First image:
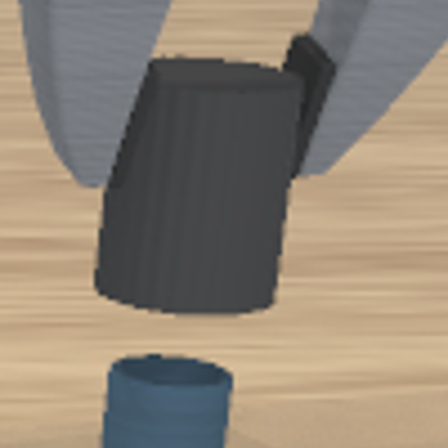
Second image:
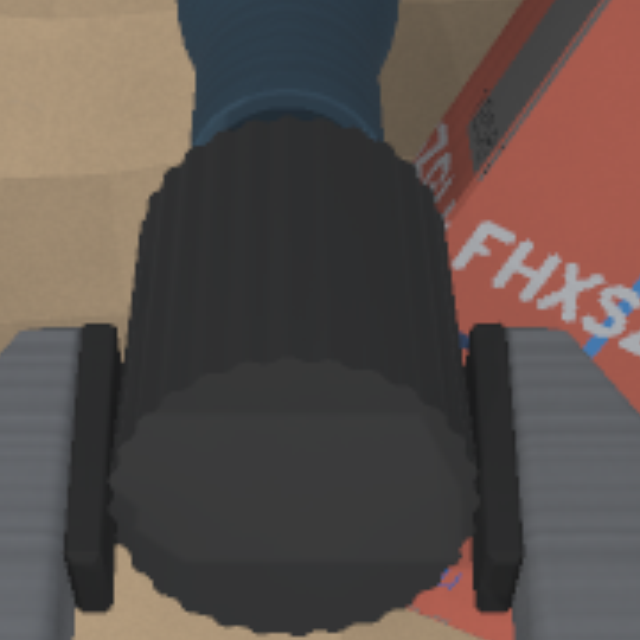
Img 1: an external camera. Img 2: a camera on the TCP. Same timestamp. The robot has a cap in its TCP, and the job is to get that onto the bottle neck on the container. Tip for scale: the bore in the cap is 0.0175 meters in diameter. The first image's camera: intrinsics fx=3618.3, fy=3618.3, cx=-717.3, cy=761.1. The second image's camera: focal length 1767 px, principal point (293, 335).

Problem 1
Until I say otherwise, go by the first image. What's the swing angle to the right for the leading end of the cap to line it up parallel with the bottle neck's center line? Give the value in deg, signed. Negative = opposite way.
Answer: 0
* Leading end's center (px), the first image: (183, 293)
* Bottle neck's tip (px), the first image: (171, 370)
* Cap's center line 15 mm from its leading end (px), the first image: (197, 179)
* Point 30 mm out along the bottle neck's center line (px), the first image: (198, 144)
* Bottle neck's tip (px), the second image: (286, 179)
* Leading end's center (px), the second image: (292, 251)
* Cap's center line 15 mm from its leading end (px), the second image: (293, 372)
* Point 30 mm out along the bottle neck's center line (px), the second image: (285, 416)
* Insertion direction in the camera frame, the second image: [0.00, -0.59, 0.80]
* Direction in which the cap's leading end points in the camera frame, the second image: [0.00, -0.59, 0.80]
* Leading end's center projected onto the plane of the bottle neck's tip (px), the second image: (292, 179)
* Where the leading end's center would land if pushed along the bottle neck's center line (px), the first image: (174, 370)
